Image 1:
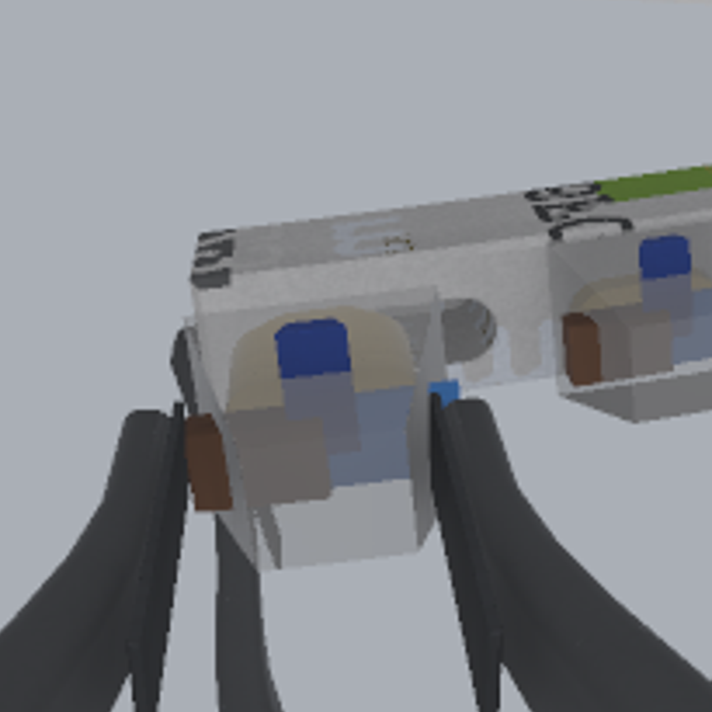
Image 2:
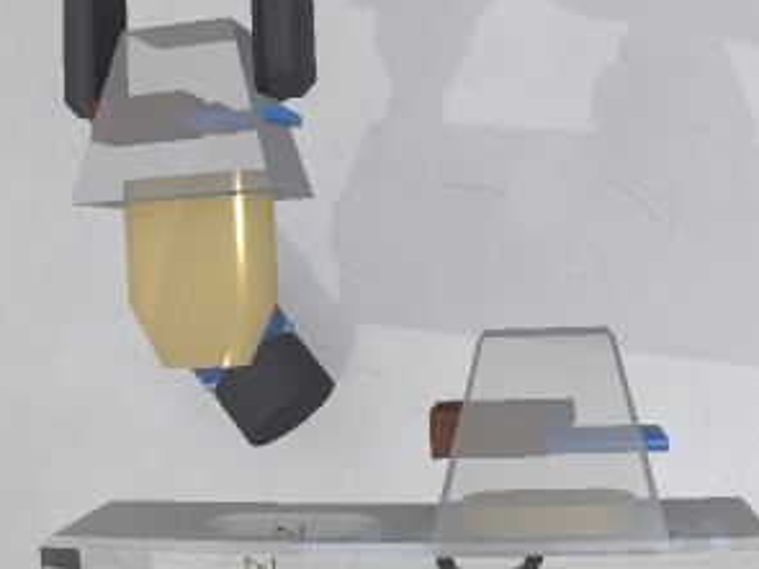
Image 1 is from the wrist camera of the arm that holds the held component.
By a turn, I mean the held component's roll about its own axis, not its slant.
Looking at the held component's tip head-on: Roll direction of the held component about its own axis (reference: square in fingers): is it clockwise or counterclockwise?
clockwise
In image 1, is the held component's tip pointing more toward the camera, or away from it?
away
